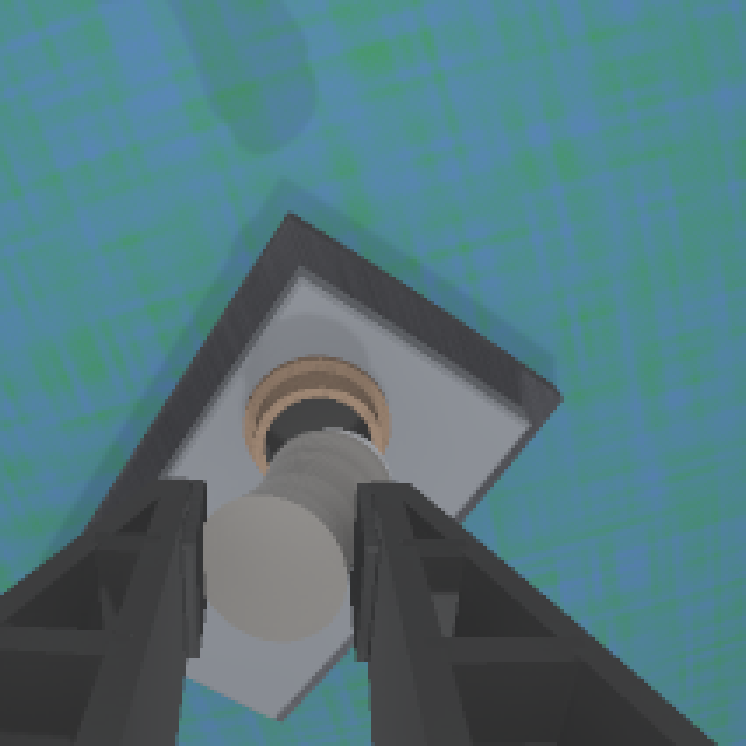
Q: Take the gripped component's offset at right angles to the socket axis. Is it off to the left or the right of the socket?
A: right
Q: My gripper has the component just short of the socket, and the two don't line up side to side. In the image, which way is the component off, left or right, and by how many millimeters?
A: Right, 2.8 mm
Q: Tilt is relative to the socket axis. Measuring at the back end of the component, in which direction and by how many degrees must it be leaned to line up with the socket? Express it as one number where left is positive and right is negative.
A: -16.8°
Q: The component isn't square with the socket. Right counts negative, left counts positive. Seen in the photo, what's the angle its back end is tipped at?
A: 16.8°
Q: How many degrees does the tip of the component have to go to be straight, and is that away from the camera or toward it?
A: 10.5°, toward the camera
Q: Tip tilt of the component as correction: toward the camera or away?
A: As correction, the tip should be tilted 10.5° toward the camera.
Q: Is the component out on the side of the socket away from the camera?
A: No
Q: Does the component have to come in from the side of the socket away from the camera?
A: No
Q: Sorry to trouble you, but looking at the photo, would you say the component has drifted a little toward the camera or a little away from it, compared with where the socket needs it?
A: toward
